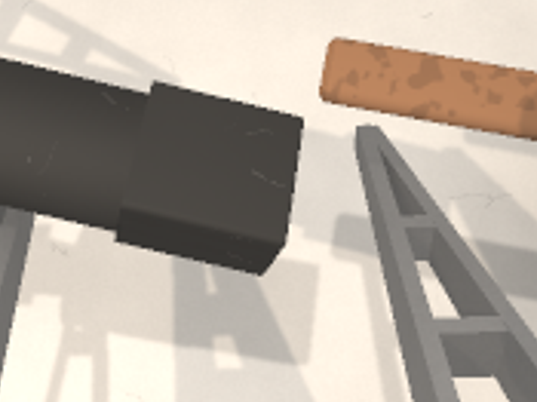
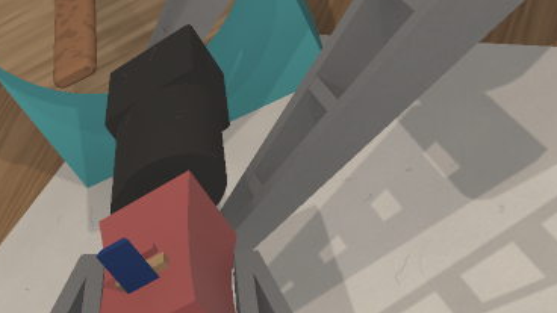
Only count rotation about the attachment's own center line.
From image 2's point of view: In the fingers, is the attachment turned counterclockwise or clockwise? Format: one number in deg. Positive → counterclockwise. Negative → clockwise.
+32
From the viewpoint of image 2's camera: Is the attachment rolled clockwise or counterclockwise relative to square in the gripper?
Counterclockwise
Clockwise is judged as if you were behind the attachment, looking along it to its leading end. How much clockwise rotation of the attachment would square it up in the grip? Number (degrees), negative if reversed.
+32
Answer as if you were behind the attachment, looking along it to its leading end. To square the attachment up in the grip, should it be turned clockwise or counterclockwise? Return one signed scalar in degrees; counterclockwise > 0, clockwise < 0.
-32
